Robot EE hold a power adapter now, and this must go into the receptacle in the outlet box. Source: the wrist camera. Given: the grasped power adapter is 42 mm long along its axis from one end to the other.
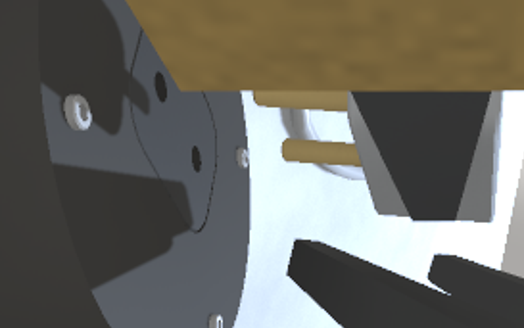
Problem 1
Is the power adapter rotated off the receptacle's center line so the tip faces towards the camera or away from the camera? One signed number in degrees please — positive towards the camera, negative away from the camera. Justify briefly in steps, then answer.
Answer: If it were straight, the power adapter would be seen about 76° from end-on
It's seen about 73° from end-on
Its back end leans 76 - 73 = 3° towards the camera, so its tip points away from the camera
=> -3
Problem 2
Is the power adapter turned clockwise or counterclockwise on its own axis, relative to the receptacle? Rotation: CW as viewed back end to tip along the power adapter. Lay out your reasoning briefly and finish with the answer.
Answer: Across its tip, its midline runs from [269, 133] to [272, 113]
Matched to the receptacle, that would run from [268, 131] to [273, 114]
So it's rolled about 12° counterclockwise
=> Counterclockwise
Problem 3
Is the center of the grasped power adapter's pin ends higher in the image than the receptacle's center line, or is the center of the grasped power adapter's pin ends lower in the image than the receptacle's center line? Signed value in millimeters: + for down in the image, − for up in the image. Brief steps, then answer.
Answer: Tip at [270, 123], receptacle at [179, 125]
Gap along the axis ≈ 19.2 mm
Pushed straight in, it lands at [166, 125]
Its miss has a component of 0.3 px up in the image
Scale that way ≈ 5.65 px/mm
Offset = 0.3 / 5.65 = 0.1 mm
=> -0.1
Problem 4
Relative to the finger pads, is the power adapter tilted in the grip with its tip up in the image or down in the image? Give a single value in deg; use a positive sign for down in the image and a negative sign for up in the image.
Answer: -5
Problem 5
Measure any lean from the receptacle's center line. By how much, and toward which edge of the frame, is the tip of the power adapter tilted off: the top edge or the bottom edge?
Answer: 5° toward the top edge
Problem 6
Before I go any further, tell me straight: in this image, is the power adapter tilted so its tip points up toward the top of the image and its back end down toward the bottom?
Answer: Yes
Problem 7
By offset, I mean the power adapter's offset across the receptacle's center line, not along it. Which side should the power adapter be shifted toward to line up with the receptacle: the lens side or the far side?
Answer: the far side
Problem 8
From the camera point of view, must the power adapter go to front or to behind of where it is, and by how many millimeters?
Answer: To behind, 6.4 mm
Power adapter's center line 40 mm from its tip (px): [489, 138]
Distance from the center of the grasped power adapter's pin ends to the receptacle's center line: 6.4 mm
